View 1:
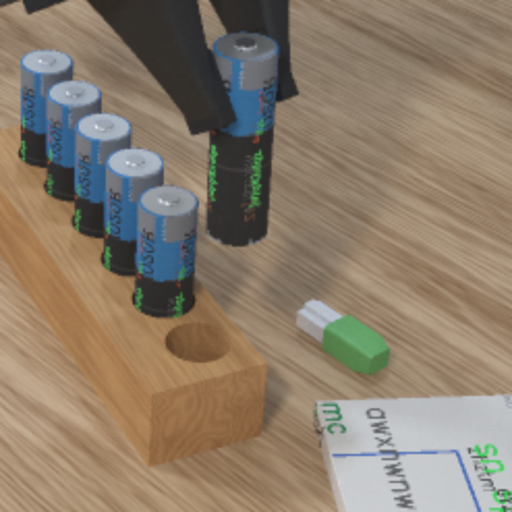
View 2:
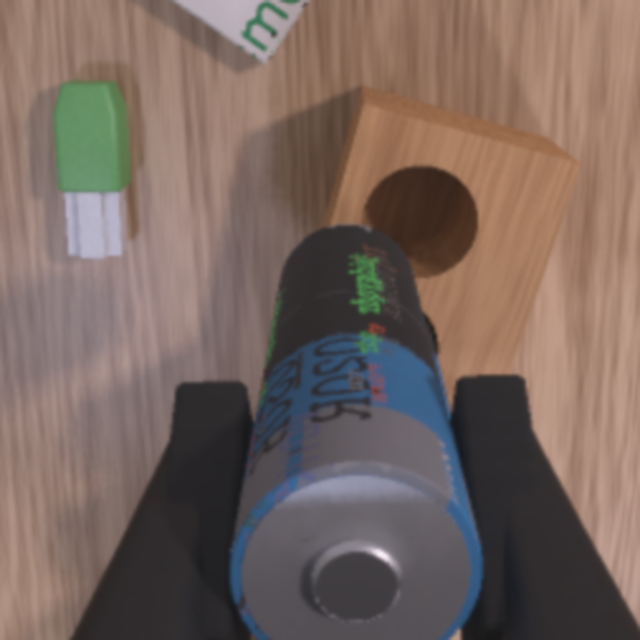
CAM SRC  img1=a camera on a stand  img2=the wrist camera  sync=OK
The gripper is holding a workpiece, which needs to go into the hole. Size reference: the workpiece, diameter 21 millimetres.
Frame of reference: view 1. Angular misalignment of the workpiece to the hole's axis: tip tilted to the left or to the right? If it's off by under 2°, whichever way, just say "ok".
ok
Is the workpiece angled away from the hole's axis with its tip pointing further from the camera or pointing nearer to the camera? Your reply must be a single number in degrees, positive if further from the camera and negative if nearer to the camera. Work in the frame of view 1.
-1
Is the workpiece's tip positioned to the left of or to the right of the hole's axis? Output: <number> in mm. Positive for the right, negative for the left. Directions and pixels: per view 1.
10.5
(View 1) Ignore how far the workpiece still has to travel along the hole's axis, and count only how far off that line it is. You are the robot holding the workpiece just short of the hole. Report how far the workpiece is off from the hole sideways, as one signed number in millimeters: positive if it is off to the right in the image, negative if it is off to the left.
+10.5 mm
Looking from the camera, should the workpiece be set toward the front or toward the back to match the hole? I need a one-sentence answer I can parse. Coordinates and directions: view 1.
It should be set toward the front.
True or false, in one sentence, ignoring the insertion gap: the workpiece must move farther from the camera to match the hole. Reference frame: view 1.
False, it must not move farther from the camera.
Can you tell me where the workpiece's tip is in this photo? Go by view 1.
(236, 230)
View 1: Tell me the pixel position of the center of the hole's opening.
(197, 342)
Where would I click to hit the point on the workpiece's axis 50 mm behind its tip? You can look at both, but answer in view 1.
(243, 101)
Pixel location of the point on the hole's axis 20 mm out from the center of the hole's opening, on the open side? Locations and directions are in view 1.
(200, 295)
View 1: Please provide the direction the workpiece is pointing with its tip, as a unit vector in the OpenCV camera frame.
[0.01, 0.85, 0.53]
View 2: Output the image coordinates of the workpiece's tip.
(347, 288)
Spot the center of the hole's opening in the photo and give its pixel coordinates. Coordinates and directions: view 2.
(420, 222)
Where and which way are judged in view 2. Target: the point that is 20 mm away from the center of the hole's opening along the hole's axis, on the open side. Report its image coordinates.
(429, 251)
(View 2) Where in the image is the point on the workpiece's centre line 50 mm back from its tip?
(352, 453)
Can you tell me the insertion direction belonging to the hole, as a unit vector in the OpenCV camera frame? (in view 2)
[-0.03, -0.26, 0.96]
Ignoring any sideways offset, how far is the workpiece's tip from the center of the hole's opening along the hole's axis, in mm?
41.2 mm
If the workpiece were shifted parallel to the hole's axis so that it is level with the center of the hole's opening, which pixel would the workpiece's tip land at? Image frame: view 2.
(346, 221)
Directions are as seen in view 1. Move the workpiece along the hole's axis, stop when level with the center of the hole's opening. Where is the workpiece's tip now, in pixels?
(229, 327)
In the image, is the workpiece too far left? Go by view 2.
Yes
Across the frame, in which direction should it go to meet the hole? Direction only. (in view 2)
right
